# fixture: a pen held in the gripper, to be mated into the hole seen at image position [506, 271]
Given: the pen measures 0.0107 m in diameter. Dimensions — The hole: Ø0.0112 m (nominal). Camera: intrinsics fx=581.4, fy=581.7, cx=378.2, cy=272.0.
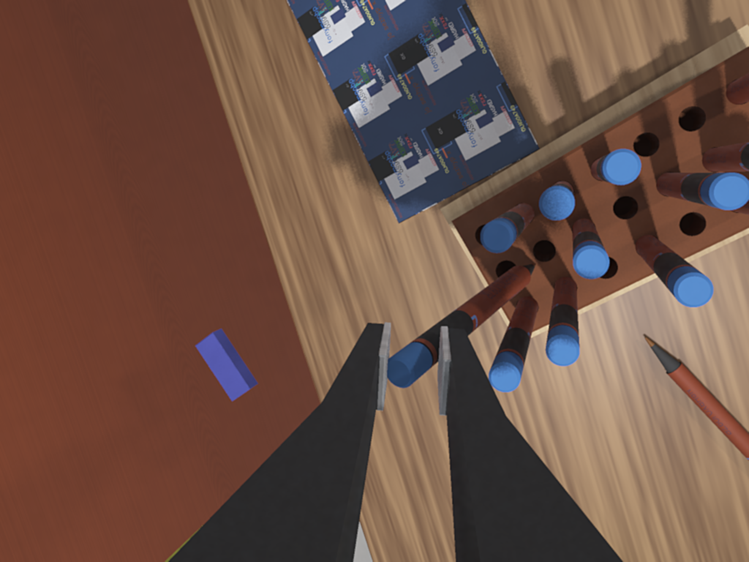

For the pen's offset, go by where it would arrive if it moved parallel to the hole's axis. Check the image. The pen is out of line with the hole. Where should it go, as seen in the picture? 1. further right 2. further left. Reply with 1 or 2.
2
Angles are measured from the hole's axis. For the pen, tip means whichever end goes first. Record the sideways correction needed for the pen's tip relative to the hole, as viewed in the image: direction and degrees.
Left, 13°
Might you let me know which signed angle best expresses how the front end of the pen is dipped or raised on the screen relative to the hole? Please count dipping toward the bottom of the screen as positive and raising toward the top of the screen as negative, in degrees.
-6°
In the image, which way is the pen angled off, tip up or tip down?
Tip up
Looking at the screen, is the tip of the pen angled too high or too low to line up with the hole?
Too high
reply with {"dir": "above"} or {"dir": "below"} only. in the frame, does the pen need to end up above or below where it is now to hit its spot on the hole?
{"dir": "below"}
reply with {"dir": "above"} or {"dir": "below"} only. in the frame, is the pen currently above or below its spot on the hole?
{"dir": "above"}
